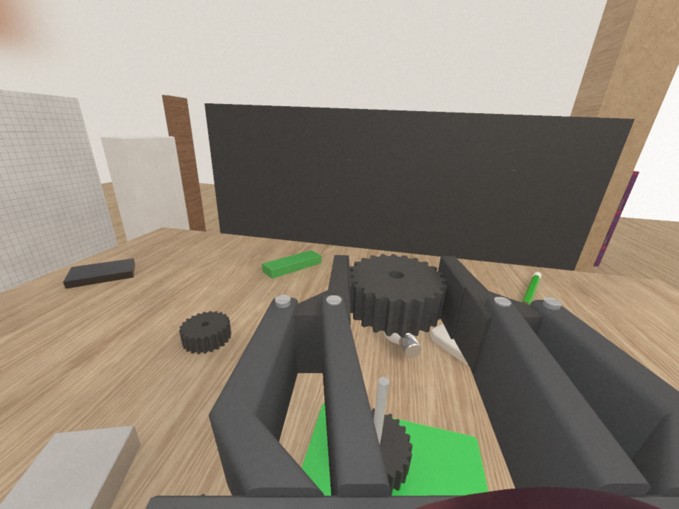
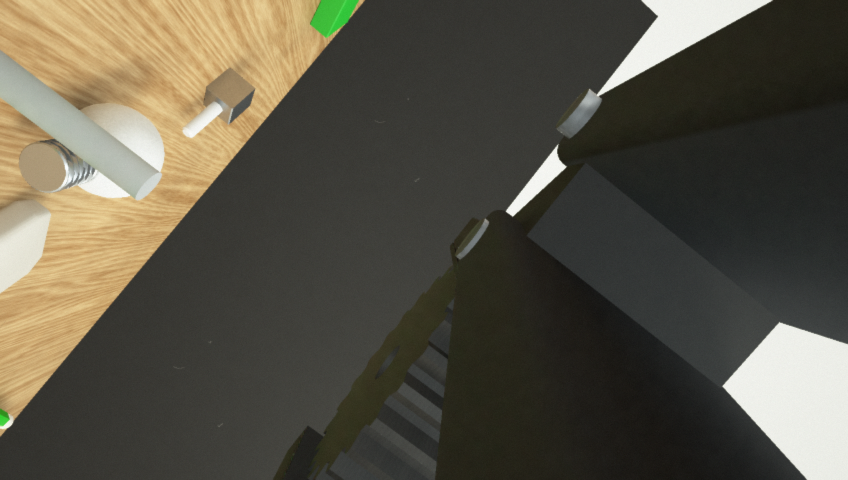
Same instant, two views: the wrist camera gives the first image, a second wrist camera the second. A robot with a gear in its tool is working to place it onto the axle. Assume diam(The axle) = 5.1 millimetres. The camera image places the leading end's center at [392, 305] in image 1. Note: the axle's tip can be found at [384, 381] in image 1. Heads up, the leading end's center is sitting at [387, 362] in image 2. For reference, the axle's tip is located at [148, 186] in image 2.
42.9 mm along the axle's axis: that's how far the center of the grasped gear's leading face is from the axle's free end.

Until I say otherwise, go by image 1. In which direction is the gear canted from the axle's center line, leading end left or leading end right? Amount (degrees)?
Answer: right, 1°

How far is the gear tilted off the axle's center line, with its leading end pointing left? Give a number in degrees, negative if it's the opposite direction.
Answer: -1

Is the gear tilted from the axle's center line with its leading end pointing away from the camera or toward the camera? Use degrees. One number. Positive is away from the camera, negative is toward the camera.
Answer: +3

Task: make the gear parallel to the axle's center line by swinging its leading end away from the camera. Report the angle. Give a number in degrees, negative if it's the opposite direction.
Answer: -3

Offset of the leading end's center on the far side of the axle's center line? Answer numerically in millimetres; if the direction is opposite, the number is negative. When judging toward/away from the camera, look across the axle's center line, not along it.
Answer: 0
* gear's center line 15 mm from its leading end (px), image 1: [396, 275]
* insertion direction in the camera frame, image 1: [-0.04, 0.92, 0.39]
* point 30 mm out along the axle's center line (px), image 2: [316, 313]
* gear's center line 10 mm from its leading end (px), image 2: [439, 400]
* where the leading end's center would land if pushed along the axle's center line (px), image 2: [151, 182]
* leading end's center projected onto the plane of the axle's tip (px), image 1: [382, 381]
